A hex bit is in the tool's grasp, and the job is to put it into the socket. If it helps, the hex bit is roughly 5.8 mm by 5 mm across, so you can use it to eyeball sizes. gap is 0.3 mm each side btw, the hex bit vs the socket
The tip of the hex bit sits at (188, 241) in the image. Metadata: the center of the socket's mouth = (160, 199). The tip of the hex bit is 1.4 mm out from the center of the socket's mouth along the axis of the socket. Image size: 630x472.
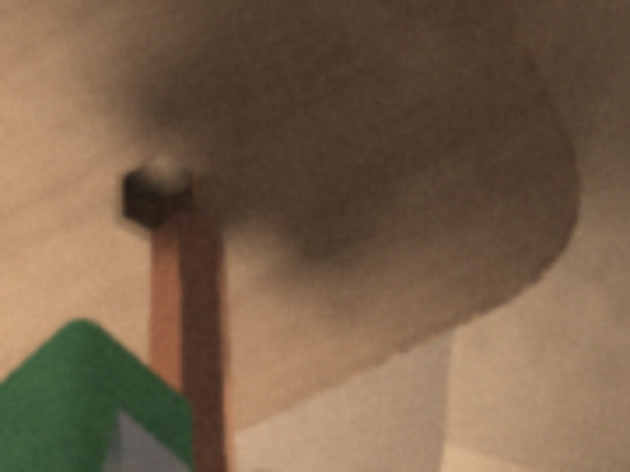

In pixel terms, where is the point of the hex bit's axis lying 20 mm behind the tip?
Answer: (190, 379)
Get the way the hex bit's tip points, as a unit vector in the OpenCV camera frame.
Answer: [0.00, -0.55, 0.83]
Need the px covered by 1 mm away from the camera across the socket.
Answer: 12.3
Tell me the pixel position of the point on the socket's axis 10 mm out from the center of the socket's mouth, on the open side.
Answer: (168, 256)
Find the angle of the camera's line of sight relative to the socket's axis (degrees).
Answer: 24°
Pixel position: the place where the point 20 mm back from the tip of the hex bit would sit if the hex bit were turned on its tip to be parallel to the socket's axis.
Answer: (207, 368)
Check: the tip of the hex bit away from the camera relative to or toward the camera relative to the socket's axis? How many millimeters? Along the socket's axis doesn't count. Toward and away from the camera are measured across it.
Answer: Away, 3.0 mm
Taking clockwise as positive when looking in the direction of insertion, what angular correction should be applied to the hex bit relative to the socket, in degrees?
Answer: 17°
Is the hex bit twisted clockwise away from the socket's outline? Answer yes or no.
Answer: No
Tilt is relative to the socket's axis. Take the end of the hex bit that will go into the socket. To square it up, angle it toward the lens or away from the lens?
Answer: Away from the lens
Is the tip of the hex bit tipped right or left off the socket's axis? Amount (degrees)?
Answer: Right, 4°
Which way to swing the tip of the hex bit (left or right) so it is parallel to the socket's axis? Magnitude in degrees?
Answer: Left, 4°
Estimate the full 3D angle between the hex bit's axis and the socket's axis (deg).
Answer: 4°
